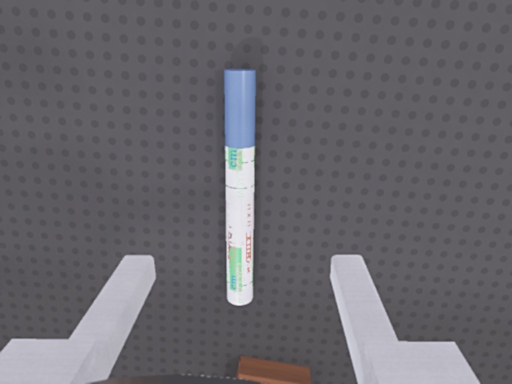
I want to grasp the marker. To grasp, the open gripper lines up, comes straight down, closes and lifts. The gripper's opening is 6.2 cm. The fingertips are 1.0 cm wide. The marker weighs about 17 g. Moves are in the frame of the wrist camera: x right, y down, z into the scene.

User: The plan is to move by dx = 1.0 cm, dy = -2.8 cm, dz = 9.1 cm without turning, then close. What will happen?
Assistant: It's held firmly, and lifts cleanly.
